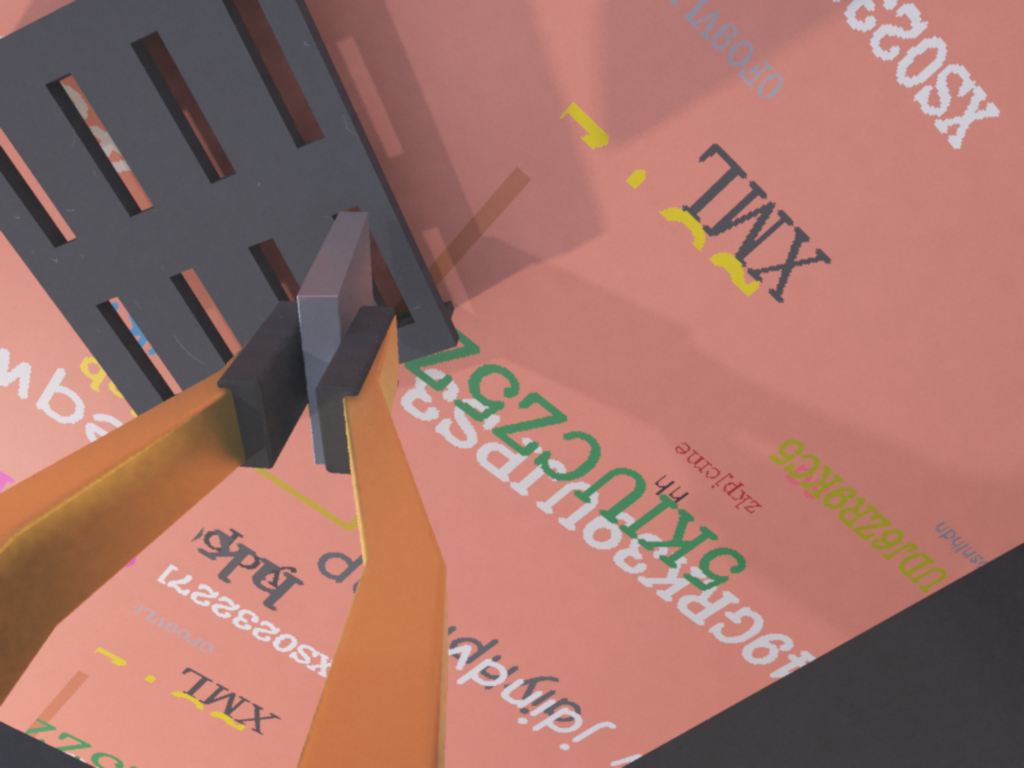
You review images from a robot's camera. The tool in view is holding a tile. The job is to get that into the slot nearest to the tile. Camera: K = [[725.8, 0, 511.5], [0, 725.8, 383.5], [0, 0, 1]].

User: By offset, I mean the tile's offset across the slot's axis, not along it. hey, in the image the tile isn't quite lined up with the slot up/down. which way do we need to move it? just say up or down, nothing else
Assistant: down
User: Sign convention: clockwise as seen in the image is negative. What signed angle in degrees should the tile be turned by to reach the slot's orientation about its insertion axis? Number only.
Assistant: 23
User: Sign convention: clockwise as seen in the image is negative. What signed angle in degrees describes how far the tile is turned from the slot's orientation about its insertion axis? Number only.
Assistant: -23
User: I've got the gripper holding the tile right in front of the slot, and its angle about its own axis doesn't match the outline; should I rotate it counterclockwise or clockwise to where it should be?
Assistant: Rotate it 23° counterclockwise.
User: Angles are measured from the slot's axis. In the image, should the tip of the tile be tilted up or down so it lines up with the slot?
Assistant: up
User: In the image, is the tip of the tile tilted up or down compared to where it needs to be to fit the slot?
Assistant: down
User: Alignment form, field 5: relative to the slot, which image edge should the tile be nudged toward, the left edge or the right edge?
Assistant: Right edge
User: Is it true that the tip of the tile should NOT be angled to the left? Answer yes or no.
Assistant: yes
